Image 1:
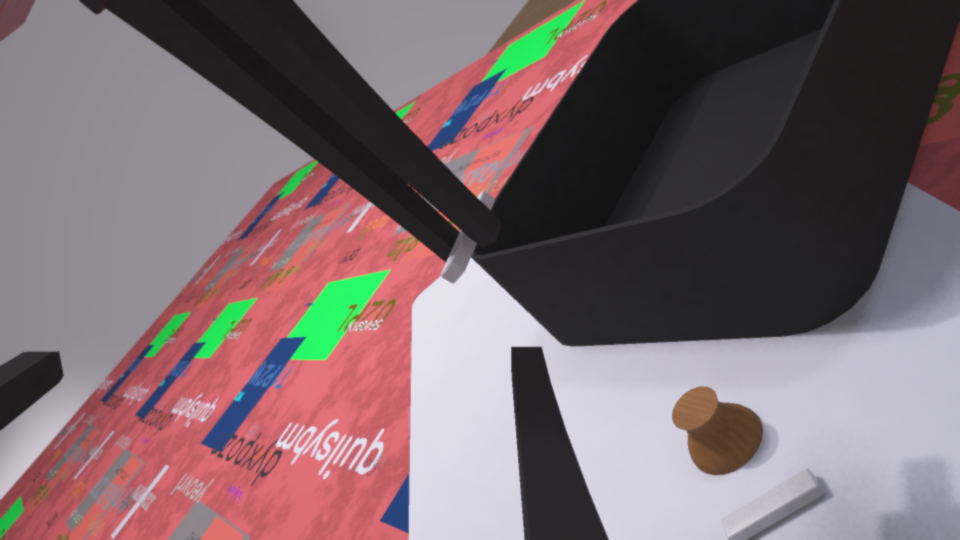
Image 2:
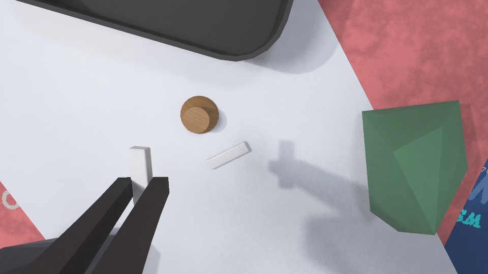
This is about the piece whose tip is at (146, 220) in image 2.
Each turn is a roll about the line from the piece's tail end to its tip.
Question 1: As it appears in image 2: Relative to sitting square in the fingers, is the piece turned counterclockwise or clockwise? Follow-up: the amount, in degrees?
clockwise, 18 degrees
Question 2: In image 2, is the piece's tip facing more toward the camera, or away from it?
away
